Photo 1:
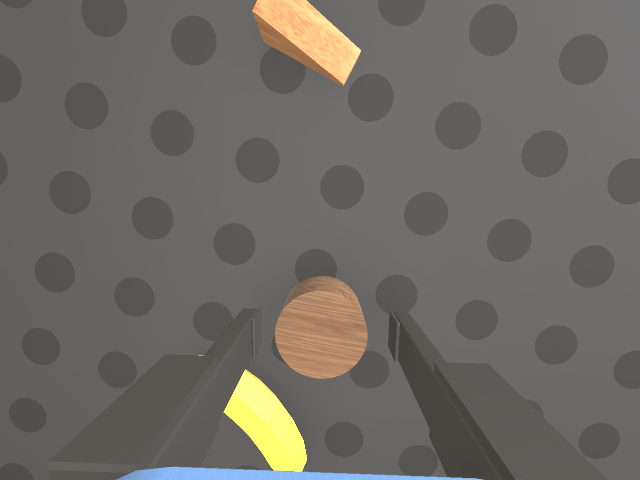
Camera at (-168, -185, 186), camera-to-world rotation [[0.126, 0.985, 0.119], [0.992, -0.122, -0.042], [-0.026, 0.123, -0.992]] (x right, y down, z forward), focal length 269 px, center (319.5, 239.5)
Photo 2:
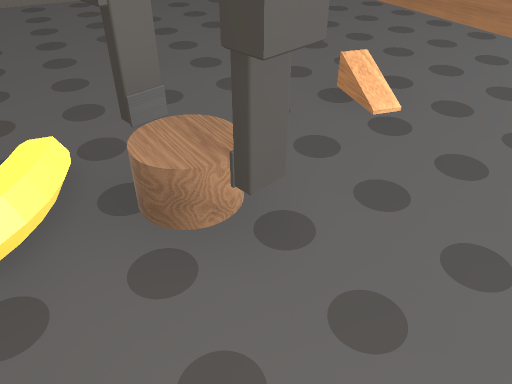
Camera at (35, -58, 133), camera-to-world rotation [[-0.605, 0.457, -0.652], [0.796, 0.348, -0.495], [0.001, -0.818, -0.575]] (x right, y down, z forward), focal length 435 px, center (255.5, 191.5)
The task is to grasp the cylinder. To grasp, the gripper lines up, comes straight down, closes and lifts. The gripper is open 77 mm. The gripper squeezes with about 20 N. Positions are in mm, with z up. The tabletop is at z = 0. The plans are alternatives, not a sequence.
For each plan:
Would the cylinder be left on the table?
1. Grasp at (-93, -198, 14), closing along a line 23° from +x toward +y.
No.
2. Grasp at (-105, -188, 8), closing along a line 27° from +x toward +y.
No.
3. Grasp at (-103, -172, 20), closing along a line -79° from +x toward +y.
Yes.
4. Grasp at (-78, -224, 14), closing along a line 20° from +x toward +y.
Yes.
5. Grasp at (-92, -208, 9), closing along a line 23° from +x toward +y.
No.
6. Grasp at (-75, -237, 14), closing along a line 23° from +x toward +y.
Yes.
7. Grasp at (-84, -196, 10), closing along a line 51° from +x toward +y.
No.
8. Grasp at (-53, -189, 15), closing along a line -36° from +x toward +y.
Yes.
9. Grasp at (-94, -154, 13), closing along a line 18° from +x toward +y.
Yes.
